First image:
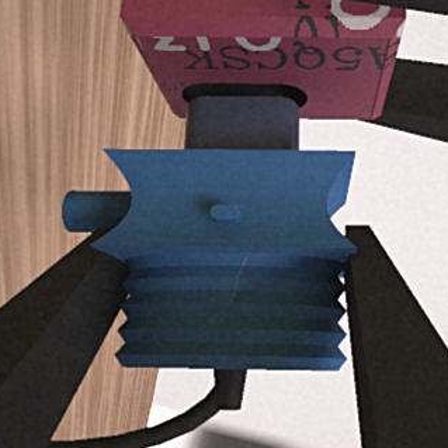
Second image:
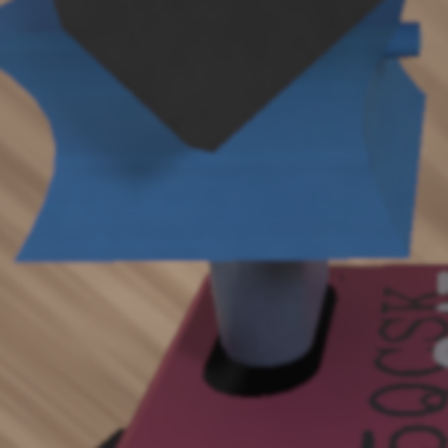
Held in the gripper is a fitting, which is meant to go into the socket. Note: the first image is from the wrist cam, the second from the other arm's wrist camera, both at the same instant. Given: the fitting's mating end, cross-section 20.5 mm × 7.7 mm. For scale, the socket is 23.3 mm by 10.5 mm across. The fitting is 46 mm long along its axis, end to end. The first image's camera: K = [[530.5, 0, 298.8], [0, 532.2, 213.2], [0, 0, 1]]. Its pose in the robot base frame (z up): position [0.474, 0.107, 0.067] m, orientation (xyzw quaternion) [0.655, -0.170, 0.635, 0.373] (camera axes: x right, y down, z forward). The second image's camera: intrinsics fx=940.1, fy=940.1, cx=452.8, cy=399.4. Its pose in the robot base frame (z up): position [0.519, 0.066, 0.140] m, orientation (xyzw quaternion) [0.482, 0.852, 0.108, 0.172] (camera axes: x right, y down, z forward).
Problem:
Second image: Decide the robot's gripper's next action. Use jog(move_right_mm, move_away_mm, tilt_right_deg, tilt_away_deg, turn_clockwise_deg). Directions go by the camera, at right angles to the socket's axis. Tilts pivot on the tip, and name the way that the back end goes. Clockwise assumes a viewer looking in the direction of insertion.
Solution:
jog(-0.8, 0.2, 0, 0, 0)

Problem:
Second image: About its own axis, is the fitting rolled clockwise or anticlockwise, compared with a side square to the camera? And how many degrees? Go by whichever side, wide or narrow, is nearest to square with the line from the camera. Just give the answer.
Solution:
13° clockwise

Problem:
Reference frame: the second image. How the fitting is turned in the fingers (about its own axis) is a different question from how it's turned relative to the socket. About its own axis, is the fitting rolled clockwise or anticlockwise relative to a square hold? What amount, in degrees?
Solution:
0°
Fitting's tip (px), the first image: [243, 106]
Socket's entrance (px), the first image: [244, 97]
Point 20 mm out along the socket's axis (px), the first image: [238, 201]
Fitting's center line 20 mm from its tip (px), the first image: [238, 211]
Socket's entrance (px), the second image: [274, 330]
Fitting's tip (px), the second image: [280, 311]
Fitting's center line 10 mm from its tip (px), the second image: [267, 209]
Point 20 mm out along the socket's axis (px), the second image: [245, 118]
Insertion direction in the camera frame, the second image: [0.01, 0.83, 0.55]
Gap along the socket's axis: 2.1 mm
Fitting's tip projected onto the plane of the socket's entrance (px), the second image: [282, 330]
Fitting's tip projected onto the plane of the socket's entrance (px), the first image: [244, 95]
